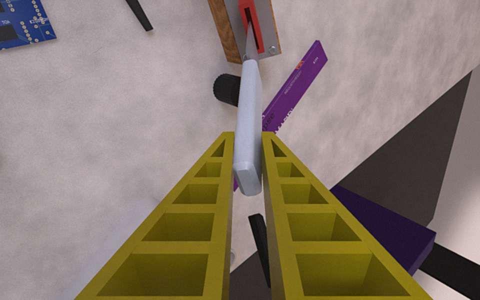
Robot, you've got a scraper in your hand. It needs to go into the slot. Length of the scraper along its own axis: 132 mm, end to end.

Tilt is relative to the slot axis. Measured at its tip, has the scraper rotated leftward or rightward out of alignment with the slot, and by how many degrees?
Rightward, 3°
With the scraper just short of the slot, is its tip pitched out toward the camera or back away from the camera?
Out toward the camera
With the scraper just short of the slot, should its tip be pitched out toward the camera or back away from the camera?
Back away from the camera
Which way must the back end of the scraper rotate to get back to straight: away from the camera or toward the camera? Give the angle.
Toward the camera, 4°
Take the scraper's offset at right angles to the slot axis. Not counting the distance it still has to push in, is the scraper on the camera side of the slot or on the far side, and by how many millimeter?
On the far side, 6.6 mm.
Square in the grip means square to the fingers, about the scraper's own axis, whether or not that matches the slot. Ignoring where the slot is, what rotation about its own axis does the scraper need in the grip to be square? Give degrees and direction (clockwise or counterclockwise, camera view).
14° clockwise
